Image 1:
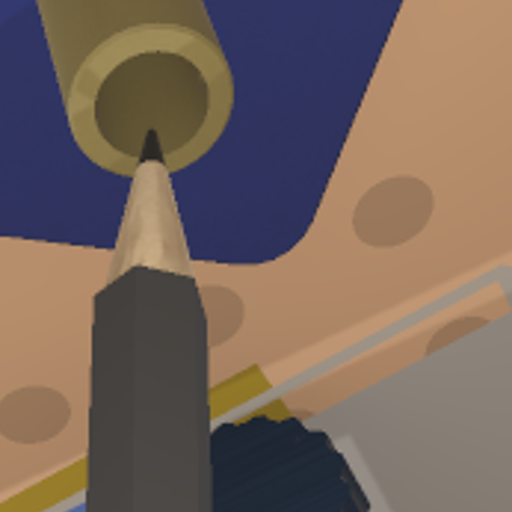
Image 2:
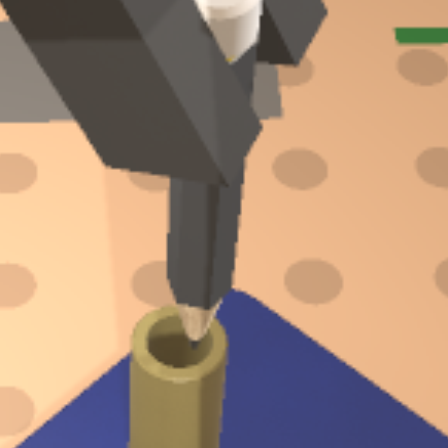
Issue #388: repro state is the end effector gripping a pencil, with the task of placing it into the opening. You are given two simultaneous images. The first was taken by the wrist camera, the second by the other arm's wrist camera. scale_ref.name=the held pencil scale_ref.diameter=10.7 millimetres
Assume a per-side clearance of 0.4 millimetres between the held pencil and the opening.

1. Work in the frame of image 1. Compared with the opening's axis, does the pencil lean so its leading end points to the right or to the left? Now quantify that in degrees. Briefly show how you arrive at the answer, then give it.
Leading end at (151, 133)
30 mm back along its center line: (150, 352)
If it were straight, that would be at (214, 326)
The difference has a component of 69.2 px to the left
At about 11.39 px/mm, that's 69.2 / 11.39 = 6.1 mm
Its rear end leans asin(6.1 / 30) = 12° that way, so its leading end points to the right
=> 12° right

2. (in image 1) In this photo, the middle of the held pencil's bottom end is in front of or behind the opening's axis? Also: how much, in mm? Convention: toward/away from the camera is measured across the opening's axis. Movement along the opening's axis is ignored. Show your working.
Image 1: leading end at (151, 133), opening at (152, 106)
Image 2: leading end at (194, 346), opening at (179, 341)
Let g be the gap along the axis, d the offset away from image 1's camera, and s the offset to the right in image 1
s ≈ -0.9 mm
In image 1 it looks 2.4 mm out along the axis: 0.55 g + 0.84 d = 2.4
In image 2 it looks -0.8 mm out along the axis: 0.6 g - 0.11 d + 0.79 s = -0.8
Solving: g = 0.3 mm, d = 2.6 mm
=> 2.6 mm behind

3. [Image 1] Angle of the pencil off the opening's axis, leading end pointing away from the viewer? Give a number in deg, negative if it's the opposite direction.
-2

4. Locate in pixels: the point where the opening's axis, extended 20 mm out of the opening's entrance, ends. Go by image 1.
(192, 228)

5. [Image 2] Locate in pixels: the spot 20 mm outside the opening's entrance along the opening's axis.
(183, 267)

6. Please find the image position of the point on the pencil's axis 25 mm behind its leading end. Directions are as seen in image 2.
(199, 280)

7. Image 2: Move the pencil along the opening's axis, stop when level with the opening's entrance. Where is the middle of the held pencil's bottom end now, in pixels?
(194, 347)

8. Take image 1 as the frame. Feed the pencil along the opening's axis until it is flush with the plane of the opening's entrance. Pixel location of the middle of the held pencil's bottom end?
(151, 132)
